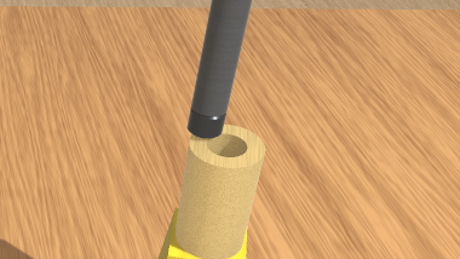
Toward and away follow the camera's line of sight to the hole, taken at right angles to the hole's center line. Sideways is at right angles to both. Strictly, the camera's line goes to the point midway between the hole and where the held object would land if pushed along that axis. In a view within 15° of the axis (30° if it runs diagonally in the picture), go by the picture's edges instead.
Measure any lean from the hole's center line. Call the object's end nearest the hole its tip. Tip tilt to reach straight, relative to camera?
7° away from the camera.
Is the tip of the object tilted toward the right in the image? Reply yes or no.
no
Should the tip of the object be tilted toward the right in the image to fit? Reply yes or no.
yes
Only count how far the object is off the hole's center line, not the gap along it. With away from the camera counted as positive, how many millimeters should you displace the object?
-4.7 mm
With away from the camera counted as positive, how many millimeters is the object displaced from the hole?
4.7 mm
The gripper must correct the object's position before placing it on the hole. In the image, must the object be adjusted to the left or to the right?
To the right
